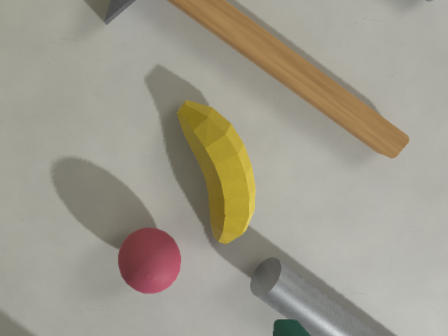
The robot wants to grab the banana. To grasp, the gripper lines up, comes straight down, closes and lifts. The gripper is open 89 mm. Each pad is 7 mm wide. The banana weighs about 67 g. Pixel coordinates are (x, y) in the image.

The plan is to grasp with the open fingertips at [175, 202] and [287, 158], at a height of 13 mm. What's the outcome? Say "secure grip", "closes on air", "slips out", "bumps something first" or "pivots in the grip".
secure grip
